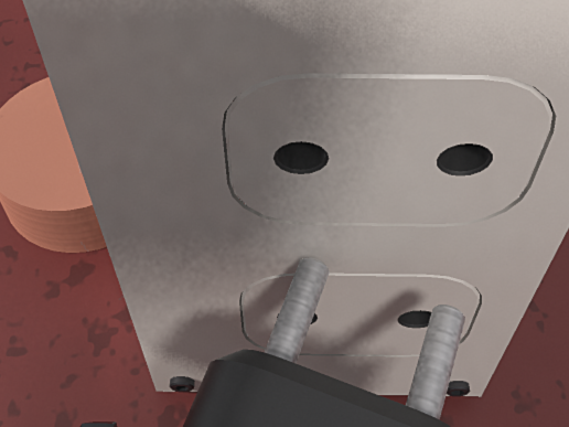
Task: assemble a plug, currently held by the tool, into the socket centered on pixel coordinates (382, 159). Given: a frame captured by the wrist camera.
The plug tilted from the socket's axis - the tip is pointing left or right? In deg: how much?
21° right
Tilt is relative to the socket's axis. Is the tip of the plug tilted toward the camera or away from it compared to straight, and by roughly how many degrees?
Toward the camera, 3°
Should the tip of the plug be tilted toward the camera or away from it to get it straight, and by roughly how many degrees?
Away from the camera, 3°
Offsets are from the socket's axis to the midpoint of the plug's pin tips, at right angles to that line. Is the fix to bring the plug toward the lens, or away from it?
Toward the lens, 23.9 mm.
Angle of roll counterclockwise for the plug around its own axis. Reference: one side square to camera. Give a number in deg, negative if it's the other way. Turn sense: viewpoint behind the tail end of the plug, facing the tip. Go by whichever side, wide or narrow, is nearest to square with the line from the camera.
2
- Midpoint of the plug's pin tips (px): [381, 286]
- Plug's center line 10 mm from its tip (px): [358, 355]
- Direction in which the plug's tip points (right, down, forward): [0.36, -0.77, 0.53]
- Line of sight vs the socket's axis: 54°
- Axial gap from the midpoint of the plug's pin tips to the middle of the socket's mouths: 4.0 mm
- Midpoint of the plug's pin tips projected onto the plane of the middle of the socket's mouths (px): [379, 260]
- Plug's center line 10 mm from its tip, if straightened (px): [386, 358]
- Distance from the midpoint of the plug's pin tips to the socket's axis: 24.0 mm
